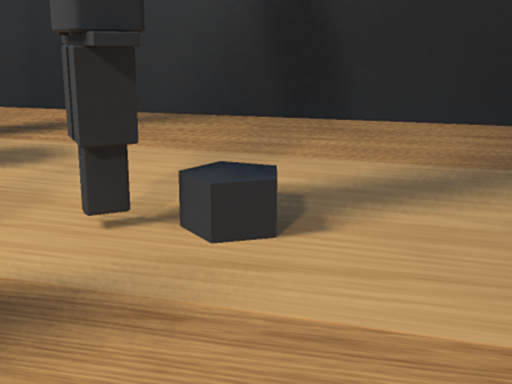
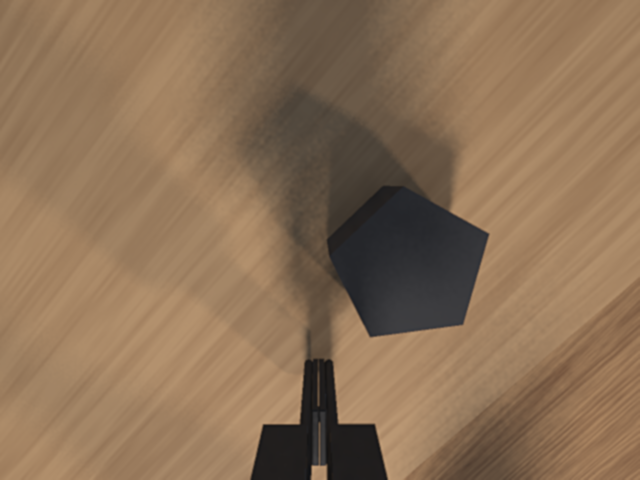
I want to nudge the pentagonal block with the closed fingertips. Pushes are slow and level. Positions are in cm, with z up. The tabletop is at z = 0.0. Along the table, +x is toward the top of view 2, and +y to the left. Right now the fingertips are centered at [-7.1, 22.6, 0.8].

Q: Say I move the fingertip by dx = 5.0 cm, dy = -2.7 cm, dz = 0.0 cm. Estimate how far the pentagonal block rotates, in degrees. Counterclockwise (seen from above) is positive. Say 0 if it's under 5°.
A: 0

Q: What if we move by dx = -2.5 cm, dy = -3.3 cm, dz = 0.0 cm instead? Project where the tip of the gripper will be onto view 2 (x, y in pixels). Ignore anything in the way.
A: [388, 428]

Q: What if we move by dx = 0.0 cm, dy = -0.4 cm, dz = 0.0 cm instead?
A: [326, 380]
